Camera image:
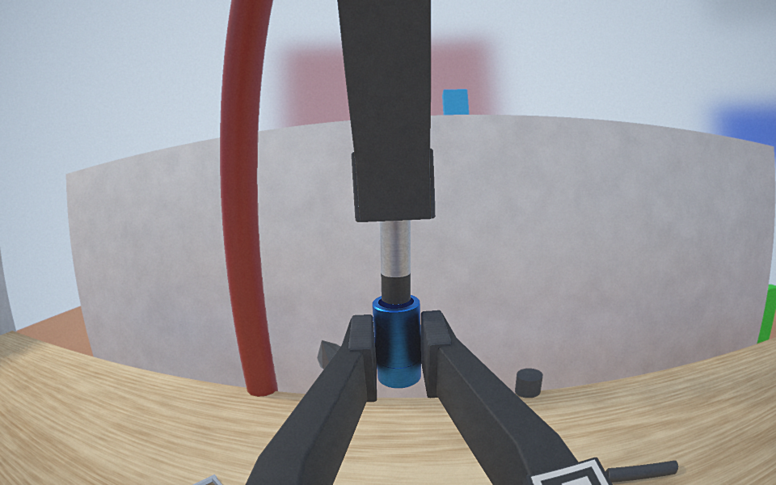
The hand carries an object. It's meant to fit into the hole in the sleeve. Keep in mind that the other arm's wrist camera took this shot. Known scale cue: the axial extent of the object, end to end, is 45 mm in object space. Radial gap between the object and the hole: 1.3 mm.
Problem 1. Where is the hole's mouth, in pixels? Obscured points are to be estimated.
[396, 301]

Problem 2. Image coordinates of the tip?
[396, 299]

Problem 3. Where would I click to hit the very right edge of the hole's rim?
[413, 300]

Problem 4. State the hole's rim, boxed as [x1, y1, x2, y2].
[378, 294, 413, 308]

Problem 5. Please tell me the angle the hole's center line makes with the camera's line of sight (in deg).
68 degrees

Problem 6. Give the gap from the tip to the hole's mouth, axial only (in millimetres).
1 mm

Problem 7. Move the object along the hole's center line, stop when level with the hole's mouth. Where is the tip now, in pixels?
[396, 302]

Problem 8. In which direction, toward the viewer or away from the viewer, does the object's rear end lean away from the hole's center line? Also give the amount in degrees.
Toward, 2 degrees

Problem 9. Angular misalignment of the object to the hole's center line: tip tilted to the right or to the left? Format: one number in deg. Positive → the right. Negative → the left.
-2

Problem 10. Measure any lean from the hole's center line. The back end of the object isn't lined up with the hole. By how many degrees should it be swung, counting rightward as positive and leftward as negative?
-2°
